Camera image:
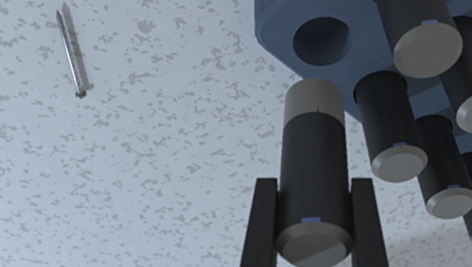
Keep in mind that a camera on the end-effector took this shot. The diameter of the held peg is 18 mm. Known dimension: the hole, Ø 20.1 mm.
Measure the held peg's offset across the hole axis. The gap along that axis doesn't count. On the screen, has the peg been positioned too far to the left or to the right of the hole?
It has been positioned too far to the left.
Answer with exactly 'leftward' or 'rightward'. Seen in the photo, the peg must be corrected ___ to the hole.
rightward
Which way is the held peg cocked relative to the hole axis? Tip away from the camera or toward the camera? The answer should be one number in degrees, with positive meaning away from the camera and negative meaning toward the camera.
4
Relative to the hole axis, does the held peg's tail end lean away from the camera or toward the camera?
toward
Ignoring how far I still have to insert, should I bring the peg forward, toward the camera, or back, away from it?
I should bring it forward.
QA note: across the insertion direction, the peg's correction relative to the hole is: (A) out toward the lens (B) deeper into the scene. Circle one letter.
A
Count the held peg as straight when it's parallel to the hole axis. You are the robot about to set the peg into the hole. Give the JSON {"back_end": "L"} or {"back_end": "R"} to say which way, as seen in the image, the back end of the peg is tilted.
{"back_end": "L"}
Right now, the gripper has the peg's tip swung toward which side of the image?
Right
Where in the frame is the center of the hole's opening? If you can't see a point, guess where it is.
(322, 42)
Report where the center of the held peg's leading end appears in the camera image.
(314, 97)
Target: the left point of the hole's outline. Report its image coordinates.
(292, 46)
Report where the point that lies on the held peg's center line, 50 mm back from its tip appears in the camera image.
(314, 231)
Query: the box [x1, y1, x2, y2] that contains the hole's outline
[292, 16, 353, 66]
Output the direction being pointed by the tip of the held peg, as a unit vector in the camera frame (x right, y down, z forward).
[0.00, -0.67, 0.74]
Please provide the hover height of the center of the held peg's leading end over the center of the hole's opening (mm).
21.3 mm
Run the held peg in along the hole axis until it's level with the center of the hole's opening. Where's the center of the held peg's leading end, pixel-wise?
(308, 54)
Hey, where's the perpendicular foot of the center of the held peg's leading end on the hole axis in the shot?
(329, 85)
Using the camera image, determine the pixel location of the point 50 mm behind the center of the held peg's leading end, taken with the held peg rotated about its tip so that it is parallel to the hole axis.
(332, 238)
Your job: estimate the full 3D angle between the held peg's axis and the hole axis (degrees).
6°
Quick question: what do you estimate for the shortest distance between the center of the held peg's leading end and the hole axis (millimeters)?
6.7 mm
